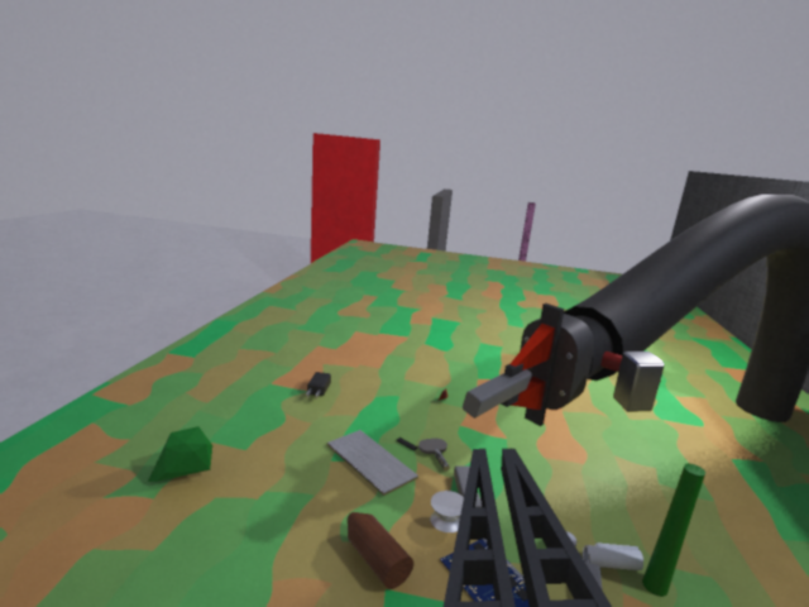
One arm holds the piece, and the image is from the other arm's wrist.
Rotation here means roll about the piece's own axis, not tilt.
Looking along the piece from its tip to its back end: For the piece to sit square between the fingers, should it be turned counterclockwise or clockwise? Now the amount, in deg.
11° counterclockwise
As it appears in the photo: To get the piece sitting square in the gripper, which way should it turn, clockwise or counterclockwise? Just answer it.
Counterclockwise
